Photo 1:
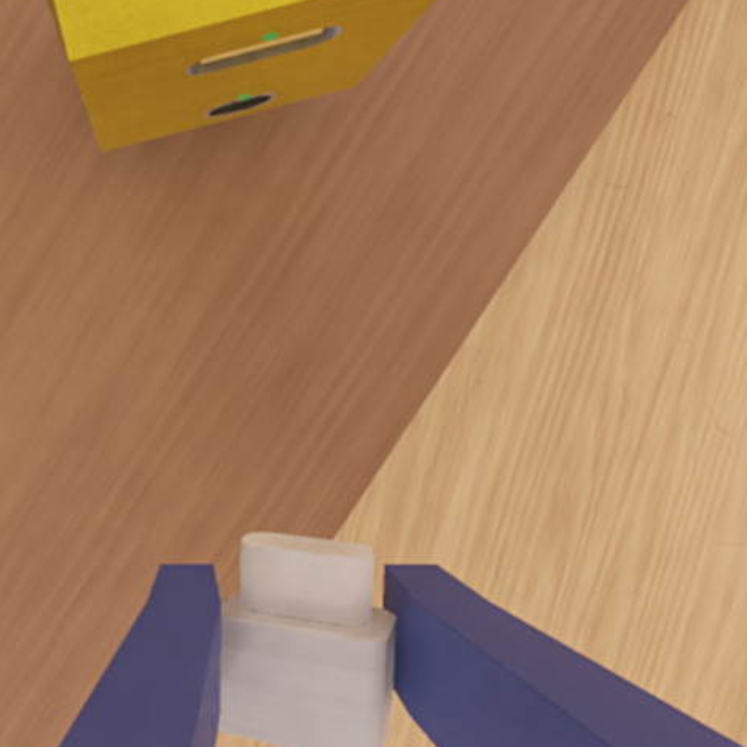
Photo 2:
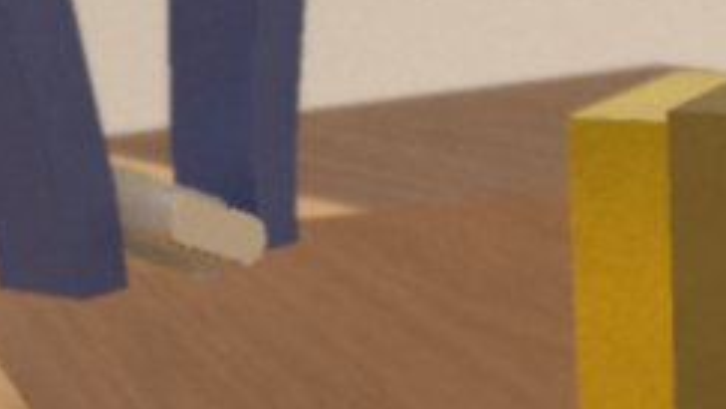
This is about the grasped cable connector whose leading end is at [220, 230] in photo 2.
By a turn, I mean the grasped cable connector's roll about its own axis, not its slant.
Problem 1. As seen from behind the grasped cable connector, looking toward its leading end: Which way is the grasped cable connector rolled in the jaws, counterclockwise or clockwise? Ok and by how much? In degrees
24.2 deg counterclockwise
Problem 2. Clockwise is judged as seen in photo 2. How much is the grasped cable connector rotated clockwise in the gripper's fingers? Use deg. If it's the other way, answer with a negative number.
24.2
